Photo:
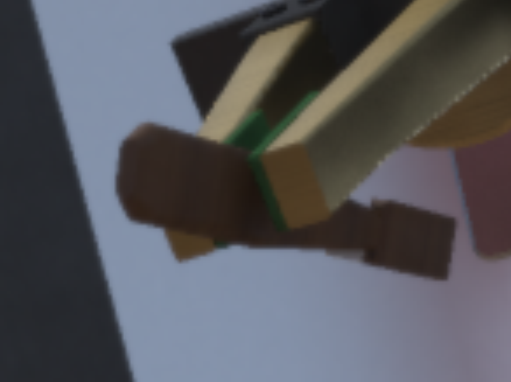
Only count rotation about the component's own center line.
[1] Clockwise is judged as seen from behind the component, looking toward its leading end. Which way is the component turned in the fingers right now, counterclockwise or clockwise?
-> Counterclockwise
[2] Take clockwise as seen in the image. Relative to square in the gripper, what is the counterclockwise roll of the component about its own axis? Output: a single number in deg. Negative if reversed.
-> -20
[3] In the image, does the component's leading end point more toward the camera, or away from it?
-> Toward
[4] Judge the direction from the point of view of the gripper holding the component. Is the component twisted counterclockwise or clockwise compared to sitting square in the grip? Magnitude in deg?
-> Counterclockwise, 20°
